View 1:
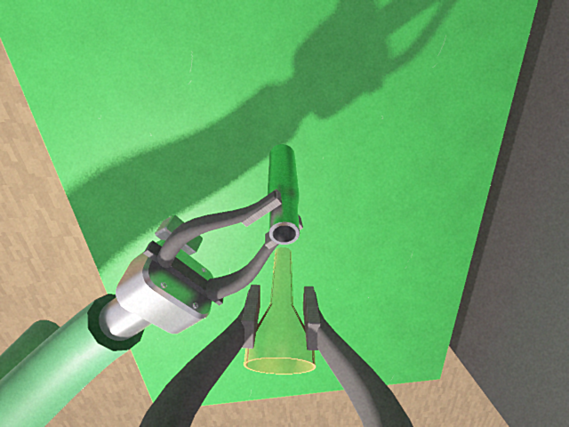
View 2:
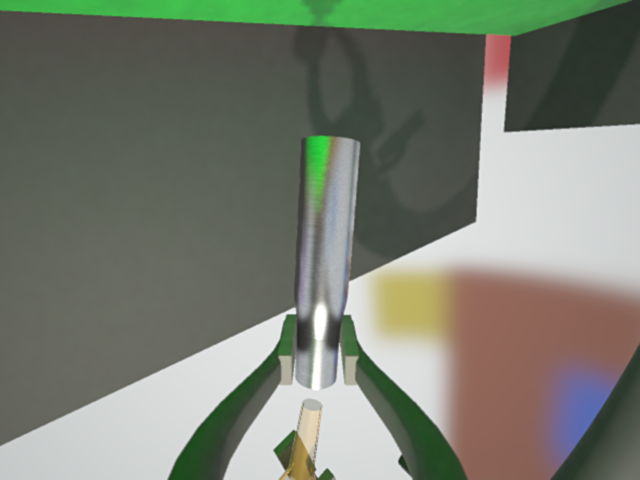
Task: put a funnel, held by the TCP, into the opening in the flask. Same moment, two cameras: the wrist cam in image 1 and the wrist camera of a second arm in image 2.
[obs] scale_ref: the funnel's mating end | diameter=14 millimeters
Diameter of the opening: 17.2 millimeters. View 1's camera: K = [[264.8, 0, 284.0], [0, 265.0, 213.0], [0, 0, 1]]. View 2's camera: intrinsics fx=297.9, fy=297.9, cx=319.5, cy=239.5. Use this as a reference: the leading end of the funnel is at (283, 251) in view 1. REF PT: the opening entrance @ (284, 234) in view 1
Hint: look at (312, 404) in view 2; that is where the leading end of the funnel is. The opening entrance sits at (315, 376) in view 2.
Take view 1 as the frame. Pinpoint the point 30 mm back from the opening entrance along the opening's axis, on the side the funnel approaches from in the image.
(285, 267)
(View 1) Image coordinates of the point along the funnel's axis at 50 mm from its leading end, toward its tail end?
(280, 327)
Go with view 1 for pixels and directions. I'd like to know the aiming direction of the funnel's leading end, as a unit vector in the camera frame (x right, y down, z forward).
[0.02, -0.75, 0.66]
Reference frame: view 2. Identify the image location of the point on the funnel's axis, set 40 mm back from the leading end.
(300, 476)
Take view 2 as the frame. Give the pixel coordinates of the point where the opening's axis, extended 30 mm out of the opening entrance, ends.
(312, 426)
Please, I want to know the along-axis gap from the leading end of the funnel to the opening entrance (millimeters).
15 mm
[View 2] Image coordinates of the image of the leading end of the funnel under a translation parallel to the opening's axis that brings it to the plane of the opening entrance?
(313, 378)
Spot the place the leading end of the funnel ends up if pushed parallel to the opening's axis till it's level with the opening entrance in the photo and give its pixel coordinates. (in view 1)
(282, 236)
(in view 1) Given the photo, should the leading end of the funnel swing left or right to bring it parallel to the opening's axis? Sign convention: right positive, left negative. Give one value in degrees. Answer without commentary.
-3
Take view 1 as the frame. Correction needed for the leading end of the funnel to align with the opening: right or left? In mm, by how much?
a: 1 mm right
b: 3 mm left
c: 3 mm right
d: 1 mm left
a
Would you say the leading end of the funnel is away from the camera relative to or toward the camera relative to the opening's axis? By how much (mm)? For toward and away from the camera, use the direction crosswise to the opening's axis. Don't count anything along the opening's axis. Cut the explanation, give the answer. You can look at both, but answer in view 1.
Away, 2 mm
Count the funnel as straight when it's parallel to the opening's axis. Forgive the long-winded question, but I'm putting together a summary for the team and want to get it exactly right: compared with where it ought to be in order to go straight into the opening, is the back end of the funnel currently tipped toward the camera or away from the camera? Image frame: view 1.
Away
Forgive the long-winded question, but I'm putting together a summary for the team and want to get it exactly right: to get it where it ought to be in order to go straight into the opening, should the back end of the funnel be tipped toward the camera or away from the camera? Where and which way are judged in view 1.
Toward
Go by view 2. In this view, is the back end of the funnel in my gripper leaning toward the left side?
Yes
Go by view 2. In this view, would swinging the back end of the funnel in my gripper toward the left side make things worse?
Yes
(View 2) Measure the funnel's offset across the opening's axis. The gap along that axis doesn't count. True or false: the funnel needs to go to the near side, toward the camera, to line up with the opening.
False
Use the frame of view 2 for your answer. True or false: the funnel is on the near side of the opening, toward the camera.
True
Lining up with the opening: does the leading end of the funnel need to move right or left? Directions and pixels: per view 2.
Right
